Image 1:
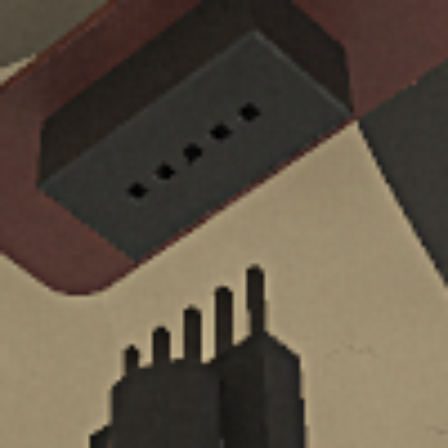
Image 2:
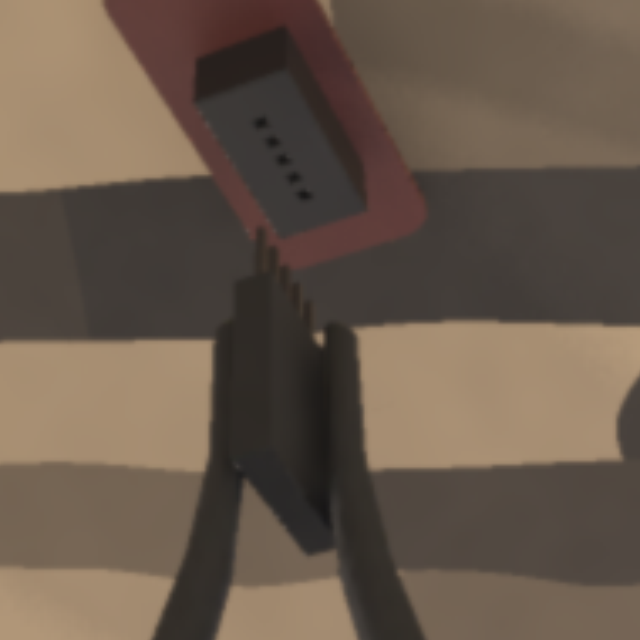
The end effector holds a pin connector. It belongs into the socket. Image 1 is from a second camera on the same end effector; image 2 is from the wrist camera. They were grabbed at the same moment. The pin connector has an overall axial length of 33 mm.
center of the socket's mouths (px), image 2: x=283, y=160
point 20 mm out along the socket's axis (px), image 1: x=194, y=312
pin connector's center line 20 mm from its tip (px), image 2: x=287, y=402

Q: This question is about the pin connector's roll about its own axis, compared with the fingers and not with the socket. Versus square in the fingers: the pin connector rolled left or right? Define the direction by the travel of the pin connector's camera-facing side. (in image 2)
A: left
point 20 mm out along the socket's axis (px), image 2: x=285, y=270
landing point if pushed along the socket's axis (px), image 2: x=283, y=159
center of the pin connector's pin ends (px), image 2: x=285, y=267
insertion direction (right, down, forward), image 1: [0.04, -0.59, 0.80]
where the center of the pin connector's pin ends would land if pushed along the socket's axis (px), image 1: x=189, y=154
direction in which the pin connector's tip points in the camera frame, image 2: [0.03, -0.59, 0.80]
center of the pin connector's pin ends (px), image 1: x=191, y=311
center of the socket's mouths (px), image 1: x=192, y=154

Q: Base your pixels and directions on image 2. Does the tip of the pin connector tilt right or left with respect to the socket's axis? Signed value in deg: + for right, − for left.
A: 0

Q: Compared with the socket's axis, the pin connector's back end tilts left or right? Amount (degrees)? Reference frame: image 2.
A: 0°
